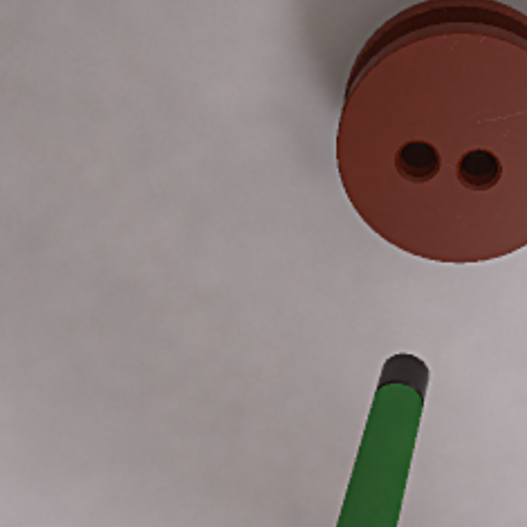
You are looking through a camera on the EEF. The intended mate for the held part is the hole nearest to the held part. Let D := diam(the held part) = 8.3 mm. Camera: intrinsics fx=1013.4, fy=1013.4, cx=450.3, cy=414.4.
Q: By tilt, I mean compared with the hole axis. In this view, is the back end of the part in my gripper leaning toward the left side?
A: Yes
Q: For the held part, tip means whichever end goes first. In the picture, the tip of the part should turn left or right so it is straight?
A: left
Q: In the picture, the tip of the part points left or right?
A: right
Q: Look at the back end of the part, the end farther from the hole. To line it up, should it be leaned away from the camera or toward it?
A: Away
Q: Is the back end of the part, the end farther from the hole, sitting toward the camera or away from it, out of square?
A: Toward the camera
